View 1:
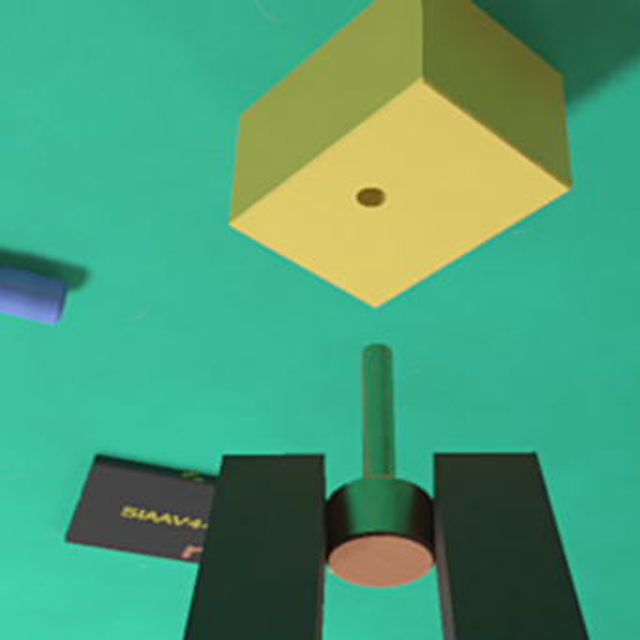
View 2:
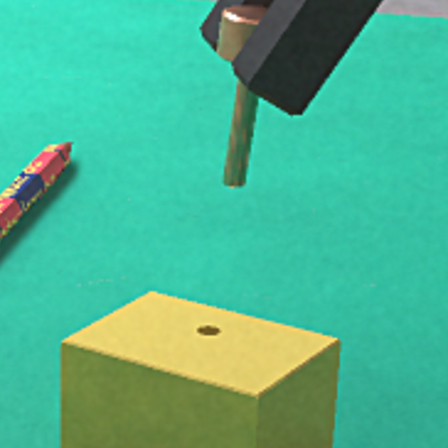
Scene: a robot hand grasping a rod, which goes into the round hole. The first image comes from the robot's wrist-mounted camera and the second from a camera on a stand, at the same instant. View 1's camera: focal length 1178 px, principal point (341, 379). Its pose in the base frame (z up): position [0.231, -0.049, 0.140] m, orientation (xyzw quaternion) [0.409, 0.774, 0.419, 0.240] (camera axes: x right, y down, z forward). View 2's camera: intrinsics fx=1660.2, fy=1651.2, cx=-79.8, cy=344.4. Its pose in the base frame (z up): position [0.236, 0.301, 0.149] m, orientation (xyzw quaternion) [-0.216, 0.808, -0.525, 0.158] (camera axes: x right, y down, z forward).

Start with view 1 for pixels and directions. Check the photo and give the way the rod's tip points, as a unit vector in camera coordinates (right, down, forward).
[0.00, -0.79, 0.61]
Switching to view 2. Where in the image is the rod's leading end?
(233, 184)
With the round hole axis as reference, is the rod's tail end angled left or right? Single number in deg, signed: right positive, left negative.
+6
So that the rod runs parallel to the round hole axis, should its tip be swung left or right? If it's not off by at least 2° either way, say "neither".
right
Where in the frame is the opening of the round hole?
(208, 330)
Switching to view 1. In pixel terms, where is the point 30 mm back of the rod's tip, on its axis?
(380, 550)
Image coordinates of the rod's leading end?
(376, 352)
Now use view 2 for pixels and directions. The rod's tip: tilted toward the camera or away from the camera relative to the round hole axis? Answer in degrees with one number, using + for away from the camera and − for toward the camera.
0
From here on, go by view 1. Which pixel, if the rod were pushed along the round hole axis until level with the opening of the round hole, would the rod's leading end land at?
(379, 183)
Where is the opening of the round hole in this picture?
(371, 197)
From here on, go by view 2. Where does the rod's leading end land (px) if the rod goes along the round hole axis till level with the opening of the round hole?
(226, 332)
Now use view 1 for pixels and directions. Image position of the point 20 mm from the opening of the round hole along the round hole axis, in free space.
(369, 306)
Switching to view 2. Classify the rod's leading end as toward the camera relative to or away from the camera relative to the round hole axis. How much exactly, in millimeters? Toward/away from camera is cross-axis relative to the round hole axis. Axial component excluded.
toward, 0.4 mm
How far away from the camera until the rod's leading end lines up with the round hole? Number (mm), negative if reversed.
+0.4
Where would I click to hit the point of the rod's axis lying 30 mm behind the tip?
(258, 22)
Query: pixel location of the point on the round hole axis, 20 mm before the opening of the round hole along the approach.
(213, 232)
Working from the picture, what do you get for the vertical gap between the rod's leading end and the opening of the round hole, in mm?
29.6 mm
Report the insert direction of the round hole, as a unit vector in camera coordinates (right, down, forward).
[0.03, 0.92, 0.40]
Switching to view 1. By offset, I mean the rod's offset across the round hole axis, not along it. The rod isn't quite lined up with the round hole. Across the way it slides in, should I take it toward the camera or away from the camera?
away
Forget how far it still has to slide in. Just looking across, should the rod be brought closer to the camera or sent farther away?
farther away
